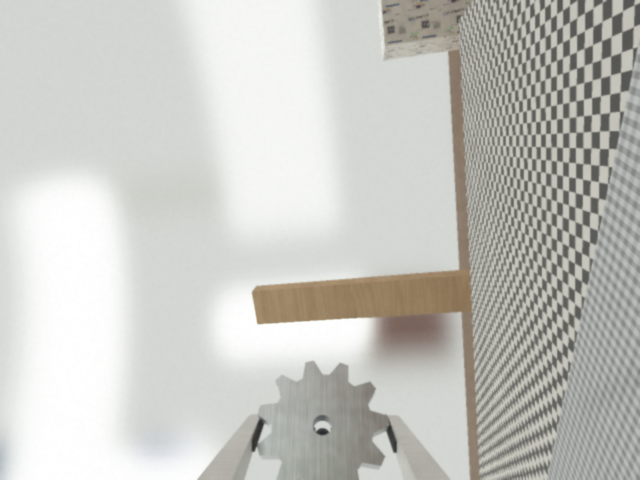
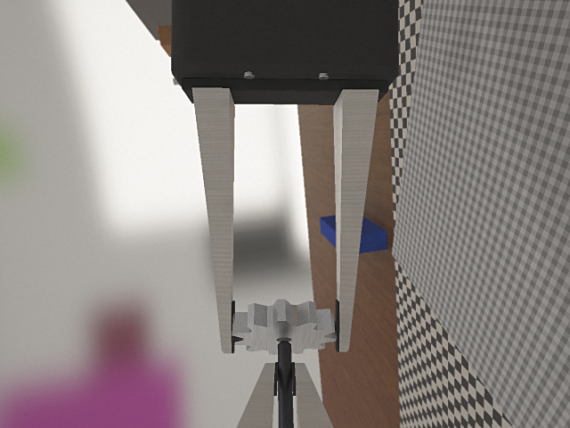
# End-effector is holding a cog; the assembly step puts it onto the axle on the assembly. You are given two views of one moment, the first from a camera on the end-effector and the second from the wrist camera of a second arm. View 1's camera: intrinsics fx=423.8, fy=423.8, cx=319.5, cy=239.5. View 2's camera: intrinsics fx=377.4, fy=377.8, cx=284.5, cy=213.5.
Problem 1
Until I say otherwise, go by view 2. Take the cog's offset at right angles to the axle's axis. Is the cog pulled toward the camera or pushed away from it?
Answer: pushed
